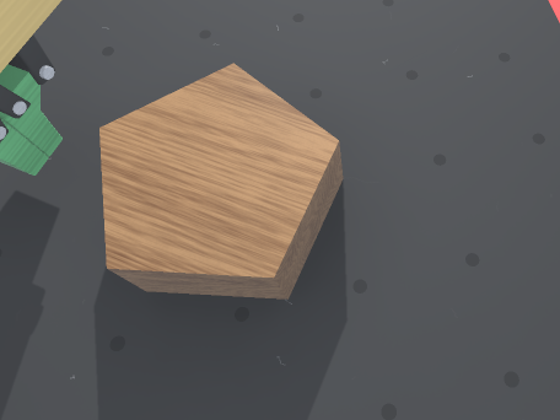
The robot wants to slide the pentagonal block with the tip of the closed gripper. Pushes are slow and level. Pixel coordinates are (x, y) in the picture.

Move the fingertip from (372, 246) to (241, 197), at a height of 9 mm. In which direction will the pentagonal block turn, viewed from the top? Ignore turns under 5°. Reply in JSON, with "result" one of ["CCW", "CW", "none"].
{"result": "none"}
